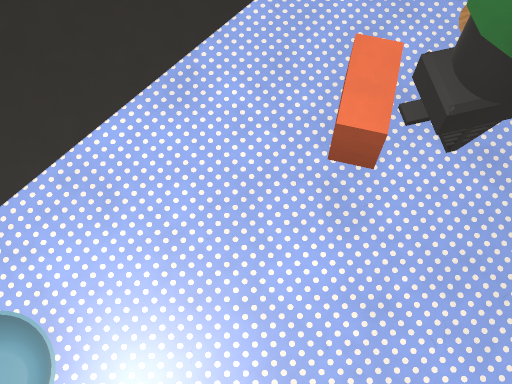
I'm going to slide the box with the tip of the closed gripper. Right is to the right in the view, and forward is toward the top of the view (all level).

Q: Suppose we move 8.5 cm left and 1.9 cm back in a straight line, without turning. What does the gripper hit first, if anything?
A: The box
